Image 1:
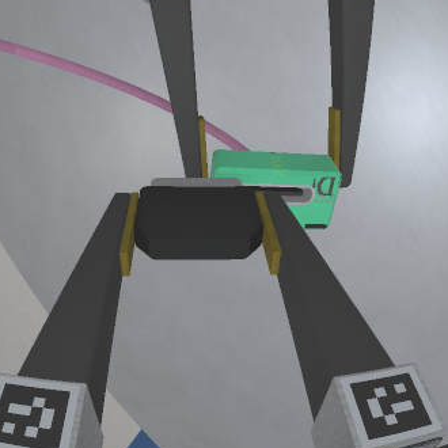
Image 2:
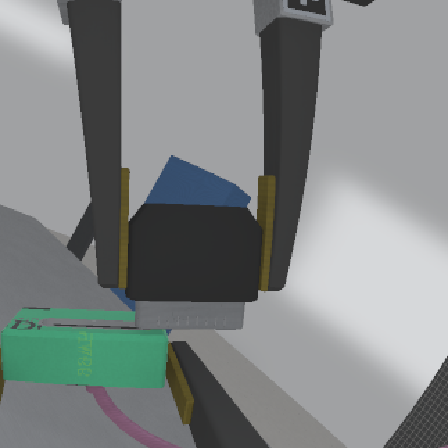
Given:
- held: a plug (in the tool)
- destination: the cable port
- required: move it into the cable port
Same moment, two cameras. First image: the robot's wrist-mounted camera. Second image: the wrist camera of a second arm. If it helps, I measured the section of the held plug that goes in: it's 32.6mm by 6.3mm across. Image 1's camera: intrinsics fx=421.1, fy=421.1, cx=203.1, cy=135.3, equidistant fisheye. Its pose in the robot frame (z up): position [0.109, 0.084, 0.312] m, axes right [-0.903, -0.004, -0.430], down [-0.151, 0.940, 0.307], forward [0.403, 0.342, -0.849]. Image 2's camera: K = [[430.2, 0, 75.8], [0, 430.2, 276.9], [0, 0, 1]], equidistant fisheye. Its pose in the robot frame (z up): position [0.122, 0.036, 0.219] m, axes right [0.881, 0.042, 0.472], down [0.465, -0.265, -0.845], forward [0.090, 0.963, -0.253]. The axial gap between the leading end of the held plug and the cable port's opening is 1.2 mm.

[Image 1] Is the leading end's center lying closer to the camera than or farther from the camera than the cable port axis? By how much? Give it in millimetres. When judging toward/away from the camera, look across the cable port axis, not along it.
Closer, 10.9 mm
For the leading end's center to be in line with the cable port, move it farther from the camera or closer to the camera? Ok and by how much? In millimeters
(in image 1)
Farther, 10.9 mm
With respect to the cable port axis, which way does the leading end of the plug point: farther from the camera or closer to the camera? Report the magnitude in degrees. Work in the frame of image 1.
Closer, 1°
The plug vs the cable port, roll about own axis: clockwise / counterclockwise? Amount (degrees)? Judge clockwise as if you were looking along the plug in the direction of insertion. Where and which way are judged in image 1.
Counterclockwise, 3°
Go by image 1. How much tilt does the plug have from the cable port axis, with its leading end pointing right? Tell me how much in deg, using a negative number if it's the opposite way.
0
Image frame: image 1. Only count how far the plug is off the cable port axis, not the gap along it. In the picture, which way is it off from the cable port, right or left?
left
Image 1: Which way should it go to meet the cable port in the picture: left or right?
Right
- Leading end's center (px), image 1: (196, 185)
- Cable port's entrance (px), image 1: (270, 194)
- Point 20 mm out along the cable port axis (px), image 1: (280, 225)
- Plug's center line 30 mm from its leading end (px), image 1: (198, 238)
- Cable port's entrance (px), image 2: (95, 324)
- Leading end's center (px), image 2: (189, 326)
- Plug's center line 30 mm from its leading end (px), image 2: (195, 223)
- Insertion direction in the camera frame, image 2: [-0.01, 0.98, 0.20]
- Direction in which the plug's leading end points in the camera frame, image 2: [-0.01, 0.98, 0.18]
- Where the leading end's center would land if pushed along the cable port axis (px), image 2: (189, 330)
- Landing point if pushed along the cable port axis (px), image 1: (196, 183)
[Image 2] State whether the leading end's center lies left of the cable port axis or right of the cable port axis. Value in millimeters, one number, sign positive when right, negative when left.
27.9
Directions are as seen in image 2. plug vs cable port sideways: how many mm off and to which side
27.9 mm, right
